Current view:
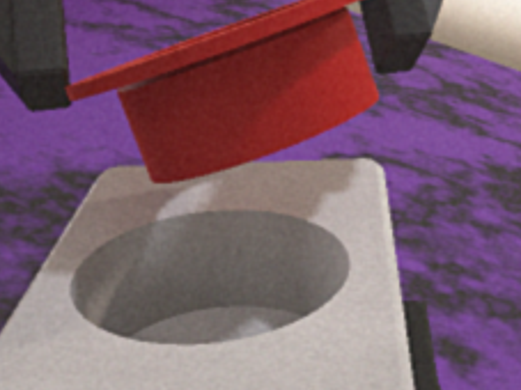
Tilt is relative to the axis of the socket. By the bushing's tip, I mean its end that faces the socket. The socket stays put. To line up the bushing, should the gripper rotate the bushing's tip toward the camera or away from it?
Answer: Rotate the tip 12° away from the camera.
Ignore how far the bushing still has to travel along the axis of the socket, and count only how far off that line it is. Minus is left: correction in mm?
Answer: -8 mm
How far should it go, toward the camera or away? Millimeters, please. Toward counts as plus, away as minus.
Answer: +17 mm
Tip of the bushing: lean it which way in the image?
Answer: Left
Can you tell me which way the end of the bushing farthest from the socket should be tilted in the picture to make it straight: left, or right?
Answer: Right
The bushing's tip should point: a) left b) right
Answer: a
